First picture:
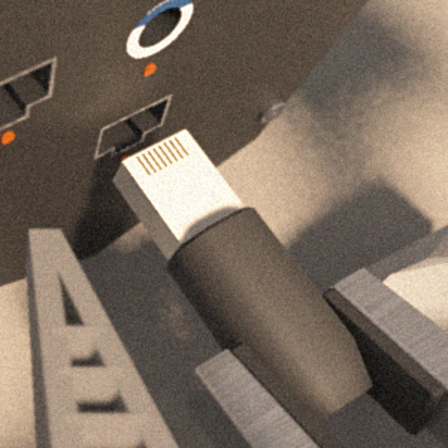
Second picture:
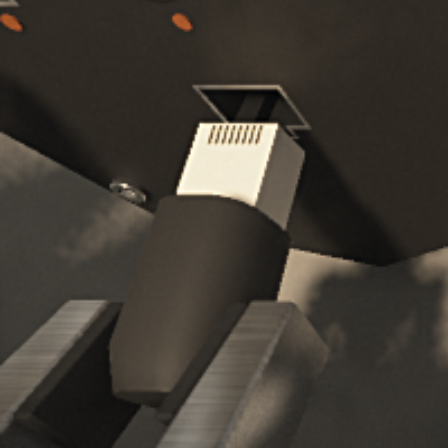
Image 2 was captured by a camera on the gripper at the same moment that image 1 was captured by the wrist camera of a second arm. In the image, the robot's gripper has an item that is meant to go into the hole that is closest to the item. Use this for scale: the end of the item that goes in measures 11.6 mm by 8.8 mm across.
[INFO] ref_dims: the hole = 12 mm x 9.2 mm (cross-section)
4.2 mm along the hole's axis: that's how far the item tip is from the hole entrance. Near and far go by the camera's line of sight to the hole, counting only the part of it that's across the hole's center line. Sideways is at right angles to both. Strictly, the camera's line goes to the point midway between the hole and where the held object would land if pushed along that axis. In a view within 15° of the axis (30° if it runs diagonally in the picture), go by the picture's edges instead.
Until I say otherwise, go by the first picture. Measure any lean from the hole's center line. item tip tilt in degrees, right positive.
4

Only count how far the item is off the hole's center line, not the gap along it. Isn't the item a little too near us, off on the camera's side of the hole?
No

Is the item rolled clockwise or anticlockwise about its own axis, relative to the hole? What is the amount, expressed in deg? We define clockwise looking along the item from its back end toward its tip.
Clockwise, 1 degree

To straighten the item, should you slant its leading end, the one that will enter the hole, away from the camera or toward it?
away

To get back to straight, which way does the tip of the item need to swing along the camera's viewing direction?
Away from the camera

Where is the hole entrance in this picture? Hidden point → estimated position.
(132, 126)

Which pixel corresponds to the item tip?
(147, 154)

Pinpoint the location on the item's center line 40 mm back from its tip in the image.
(319, 389)

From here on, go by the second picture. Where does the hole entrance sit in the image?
(253, 107)

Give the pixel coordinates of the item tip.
(254, 137)

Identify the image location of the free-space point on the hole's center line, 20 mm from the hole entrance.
(204, 206)

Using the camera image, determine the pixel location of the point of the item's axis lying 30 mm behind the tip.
(202, 313)

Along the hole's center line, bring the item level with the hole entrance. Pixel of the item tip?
(263, 118)

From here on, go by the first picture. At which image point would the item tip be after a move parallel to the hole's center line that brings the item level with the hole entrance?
(131, 134)

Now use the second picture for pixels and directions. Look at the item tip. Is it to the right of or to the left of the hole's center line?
Right

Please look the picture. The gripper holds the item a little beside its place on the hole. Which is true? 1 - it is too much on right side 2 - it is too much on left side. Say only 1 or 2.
1
